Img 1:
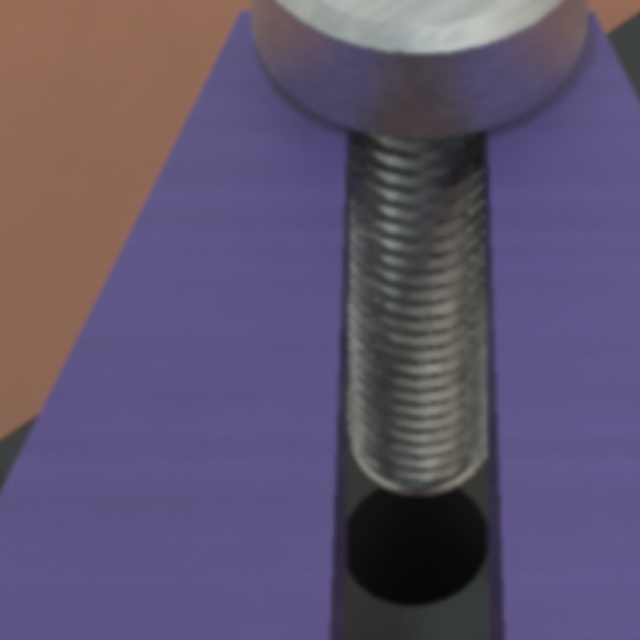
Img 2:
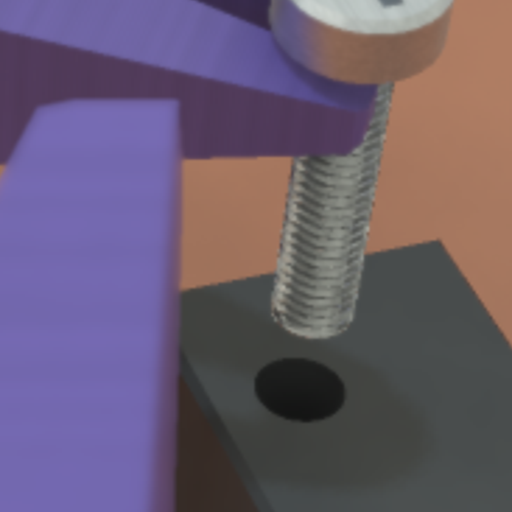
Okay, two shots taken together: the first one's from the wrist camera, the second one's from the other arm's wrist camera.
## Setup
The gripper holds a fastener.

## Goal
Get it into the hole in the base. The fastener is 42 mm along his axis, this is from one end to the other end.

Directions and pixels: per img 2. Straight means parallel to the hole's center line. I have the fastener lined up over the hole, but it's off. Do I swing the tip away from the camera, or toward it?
Toward the camera.
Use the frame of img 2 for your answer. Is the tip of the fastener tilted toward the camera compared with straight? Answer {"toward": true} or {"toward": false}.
{"toward": false}
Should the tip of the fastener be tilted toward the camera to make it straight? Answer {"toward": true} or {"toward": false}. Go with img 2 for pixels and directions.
{"toward": true}
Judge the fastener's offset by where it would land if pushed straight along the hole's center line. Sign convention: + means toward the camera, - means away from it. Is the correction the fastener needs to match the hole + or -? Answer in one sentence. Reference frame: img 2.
The correction is -.
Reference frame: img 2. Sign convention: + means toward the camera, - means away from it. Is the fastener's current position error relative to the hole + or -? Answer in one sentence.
The error is +.
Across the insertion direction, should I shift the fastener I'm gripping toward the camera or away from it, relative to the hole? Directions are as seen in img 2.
I should shift it away from the camera.
